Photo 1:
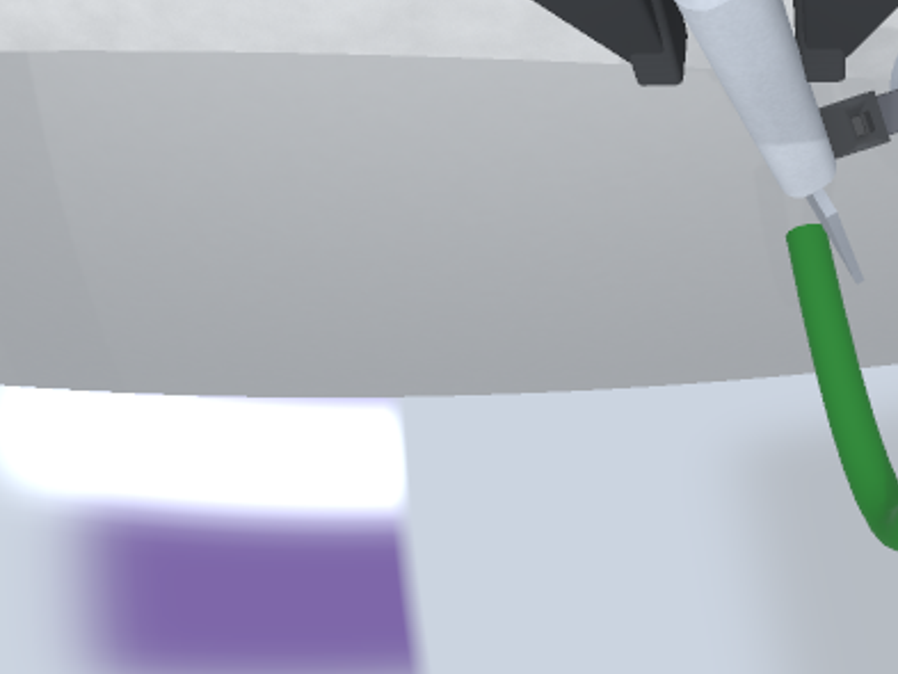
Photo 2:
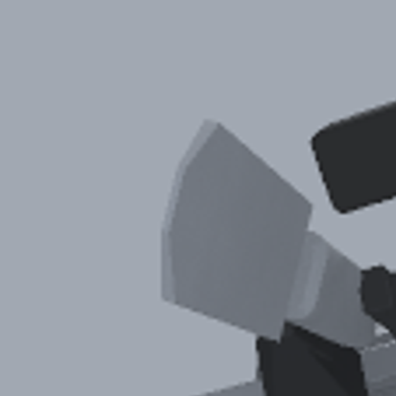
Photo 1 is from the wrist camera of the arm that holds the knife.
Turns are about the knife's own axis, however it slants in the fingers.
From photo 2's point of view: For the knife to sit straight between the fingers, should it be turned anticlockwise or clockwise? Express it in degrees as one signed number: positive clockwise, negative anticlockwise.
-28
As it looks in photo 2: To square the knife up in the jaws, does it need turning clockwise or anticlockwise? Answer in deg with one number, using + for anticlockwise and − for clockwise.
+28
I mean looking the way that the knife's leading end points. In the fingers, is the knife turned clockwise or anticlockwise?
Anticlockwise
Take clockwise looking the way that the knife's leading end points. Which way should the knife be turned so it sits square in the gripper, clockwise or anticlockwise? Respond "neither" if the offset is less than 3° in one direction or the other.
Clockwise
